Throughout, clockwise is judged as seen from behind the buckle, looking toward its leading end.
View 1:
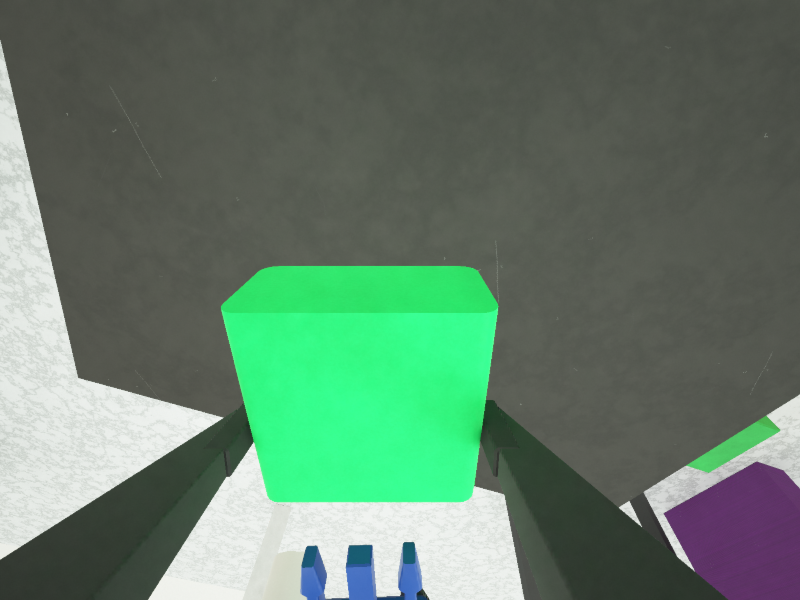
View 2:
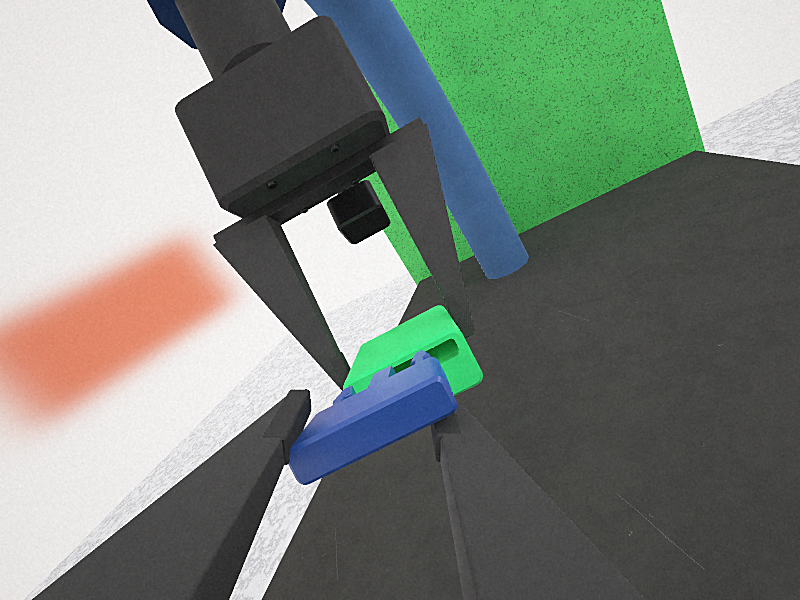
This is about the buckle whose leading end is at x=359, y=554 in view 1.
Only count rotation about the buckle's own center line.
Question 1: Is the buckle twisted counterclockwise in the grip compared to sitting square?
yes
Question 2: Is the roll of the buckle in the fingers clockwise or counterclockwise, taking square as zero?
counterclockwise
